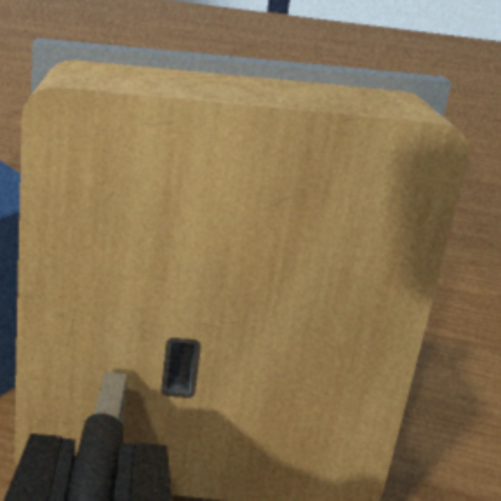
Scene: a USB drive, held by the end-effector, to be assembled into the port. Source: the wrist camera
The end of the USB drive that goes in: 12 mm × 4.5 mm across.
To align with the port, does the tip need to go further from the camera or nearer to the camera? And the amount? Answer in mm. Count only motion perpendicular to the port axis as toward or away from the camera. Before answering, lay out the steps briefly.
Tip at (114, 395), port at (180, 368)
Gap along the axis ≈ 2.3 mm
Pushed straight in, it lands at (115, 386)
Its miss has a component of 23.4 px further from the camera
Scale that way ≈ 4.02 px/mm
Offset = 23.4 / 4.02 = 5.8 mm
So: nearer, 5.8 mm
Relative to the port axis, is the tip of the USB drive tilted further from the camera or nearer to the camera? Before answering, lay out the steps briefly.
If it were straight, the USB drive would be seen about 44° from end-on
It's seen about 48° from end-on
Its rear end leans 48 - 44 = 4° further from the camera, so its tip points nearer to the camera
So: nearer
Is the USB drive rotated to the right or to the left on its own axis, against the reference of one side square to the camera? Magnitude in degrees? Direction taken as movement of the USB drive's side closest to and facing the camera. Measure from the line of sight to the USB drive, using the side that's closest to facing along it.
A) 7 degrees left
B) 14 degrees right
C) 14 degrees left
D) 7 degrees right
A
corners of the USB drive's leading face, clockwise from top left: (104, 370), (126, 373), (124, 418), (102, 415)
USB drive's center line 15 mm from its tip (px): (100, 464)
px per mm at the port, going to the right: 5.0
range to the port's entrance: 13.5 cm
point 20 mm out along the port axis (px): (180, 455)
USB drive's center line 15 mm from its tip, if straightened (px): (105, 461)
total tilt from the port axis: 5 degrees
